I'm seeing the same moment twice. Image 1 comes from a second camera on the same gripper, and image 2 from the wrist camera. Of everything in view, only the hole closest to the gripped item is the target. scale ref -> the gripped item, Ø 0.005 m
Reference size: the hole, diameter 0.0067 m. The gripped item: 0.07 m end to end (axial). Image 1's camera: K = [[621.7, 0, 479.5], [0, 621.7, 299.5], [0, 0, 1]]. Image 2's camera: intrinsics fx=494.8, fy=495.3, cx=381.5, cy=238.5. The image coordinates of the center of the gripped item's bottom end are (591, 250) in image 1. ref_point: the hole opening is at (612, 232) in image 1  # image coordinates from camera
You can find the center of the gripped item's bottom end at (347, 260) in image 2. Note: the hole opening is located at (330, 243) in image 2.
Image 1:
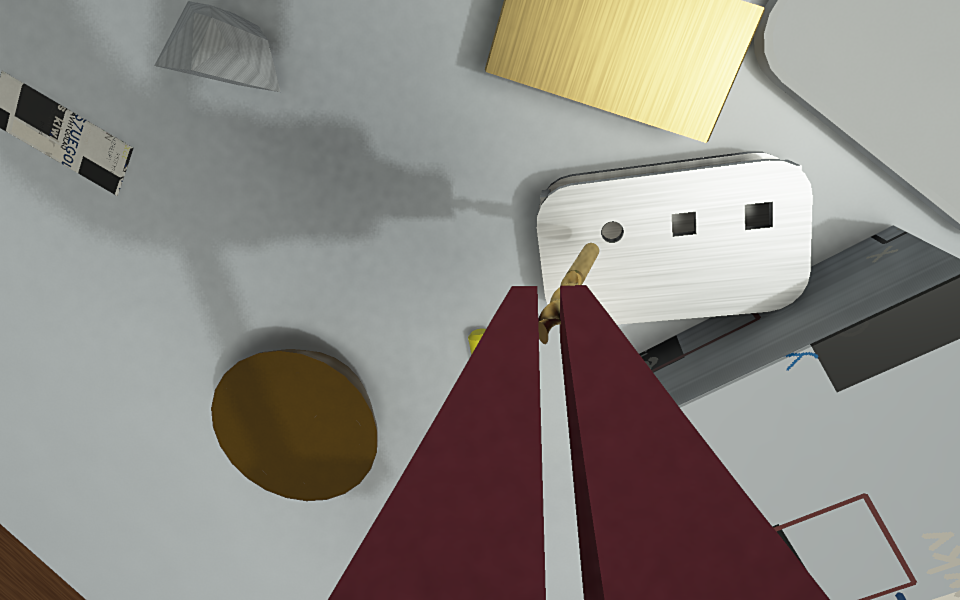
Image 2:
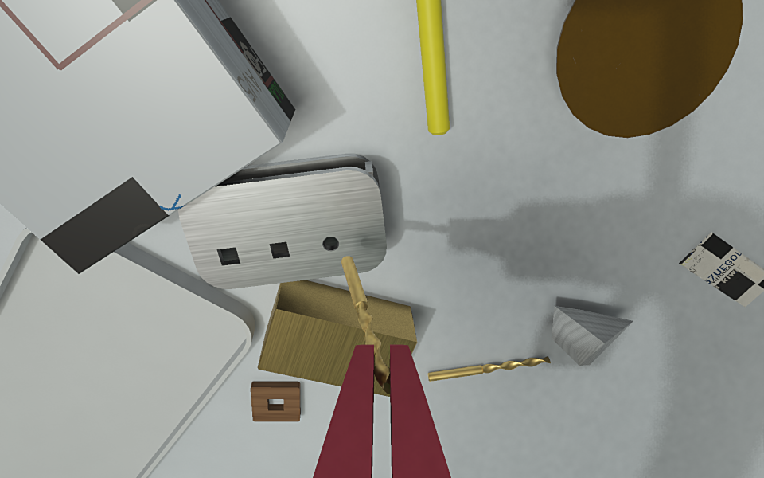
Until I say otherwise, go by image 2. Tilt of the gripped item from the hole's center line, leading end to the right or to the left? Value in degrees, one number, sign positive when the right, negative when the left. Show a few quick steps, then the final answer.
Leading end at (347, 260)
50 mm back along its center line: (373, 343)
If it were straight, that would be at (346, 341)
The difference has a component of 27.0 px to the right
At about 3.12 px/mm, that's 27.0 / 3.12 = 8.7 mm
Its tail end leans asin(8.7 / 50) = 10° that way, so its leading end points to the left
So: -10
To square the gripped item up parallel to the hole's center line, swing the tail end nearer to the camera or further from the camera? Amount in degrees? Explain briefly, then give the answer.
Leading end at (347, 260)
50 mm back along its center line: (373, 343)
If it were straight, that would be at (346, 341)
The difference has a component of 2.9 px further from the camera
At about 2.45 px/mm, that's 2.9 / 2.45 = 1.2 mm
Its tail end leans asin(1.2 / 50) = 1° that way, so its leading end points nearer to the camera
So: nearer, 1°
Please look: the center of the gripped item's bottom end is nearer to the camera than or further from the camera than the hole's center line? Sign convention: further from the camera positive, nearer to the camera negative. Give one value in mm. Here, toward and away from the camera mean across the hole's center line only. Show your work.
Image 2: leading end at (347, 260), hole at (330, 243)
Image 1: leading end at (591, 250), hole at (612, 232)
Let g be the gap along the axis, d the offset away from image 2's camera, and s the offset to the right in image 2
s ≈ 7.1 mm
In image 2 it looks 6.3 mm out along the axis: 0.48 g + 0.87 d - 0.03 s = 6.3
In image 1 it looks 3.7 mm out along the axis: 0.26 g - 0.91 d - 0.32 s = 3.7
Solving: g = 16.8 mm, d = -1.8 mm
So: -1.8
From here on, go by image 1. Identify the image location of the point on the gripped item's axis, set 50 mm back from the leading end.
(560, 302)
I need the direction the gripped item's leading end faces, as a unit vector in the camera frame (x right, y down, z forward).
[0.30, -0.31, 0.90]
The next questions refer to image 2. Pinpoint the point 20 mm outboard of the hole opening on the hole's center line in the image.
(329, 268)
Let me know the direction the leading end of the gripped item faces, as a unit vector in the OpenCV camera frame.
[-0.23, -0.49, 0.84]
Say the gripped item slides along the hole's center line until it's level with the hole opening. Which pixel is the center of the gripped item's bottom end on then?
(347, 240)
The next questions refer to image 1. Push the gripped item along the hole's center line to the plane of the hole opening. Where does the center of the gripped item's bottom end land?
(589, 236)
